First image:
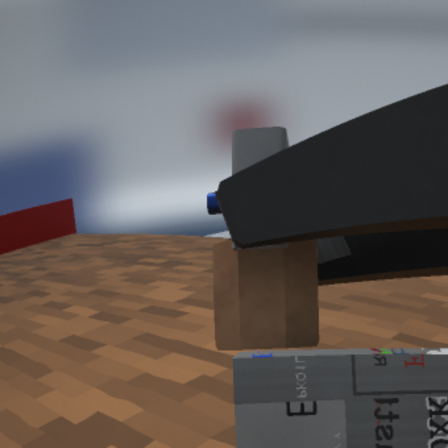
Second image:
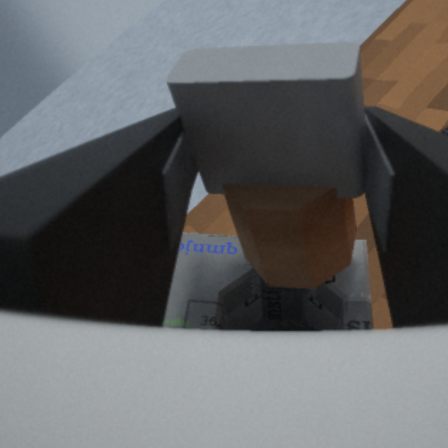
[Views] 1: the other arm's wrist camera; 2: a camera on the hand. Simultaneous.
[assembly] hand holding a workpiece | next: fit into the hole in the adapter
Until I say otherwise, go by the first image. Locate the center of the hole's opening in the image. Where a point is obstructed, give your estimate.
[336, 366]
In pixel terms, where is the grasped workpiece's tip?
[269, 347]
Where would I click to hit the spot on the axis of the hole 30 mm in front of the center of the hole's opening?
[330, 247]
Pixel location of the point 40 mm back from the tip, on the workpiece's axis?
[265, 186]
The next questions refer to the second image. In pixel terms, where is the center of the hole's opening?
[282, 316]
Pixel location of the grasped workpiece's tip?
[301, 247]
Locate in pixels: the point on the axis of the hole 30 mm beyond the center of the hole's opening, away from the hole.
[283, 225]
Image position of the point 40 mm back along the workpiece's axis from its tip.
[270, 104]
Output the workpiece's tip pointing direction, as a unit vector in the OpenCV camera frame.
[0.16, 0.81, 0.56]
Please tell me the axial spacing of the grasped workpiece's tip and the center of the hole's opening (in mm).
5.6 mm
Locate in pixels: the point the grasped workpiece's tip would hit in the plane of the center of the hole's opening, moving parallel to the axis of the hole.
[301, 262]
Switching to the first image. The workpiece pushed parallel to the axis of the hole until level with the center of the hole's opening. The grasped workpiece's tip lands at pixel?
[269, 370]
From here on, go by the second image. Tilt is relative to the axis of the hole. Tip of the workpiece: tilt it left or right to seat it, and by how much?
Left by 10°
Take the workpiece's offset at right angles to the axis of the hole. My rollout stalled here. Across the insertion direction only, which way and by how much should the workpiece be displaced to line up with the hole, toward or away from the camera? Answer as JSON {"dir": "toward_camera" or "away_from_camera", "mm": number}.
{"dir": "toward_camera", "mm": 15.4}
